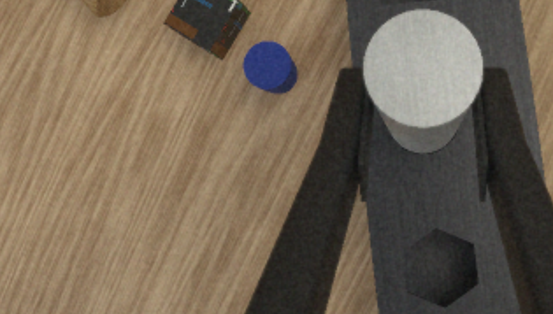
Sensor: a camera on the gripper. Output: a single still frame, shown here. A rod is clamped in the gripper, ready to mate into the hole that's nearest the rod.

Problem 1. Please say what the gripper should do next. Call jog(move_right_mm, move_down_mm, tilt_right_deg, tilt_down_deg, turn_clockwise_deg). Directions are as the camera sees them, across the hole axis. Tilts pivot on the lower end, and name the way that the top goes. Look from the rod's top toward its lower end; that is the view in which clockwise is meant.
jog(0.1, -0.3, 0, 0, 0)

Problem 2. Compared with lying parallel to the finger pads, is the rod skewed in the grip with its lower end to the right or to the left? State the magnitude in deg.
0 degrees

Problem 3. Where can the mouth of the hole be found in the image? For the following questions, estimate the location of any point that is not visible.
[423, 118]

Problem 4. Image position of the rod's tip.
[422, 117]

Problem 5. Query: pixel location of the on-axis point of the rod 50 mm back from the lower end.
[423, 100]

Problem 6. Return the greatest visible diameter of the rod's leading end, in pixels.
71 px

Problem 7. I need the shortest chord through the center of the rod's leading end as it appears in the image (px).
70 px

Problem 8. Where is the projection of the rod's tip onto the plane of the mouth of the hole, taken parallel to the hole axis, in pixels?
[422, 118]

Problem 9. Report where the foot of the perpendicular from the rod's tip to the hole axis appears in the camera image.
[423, 117]

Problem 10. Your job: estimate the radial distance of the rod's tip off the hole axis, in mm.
0 mm
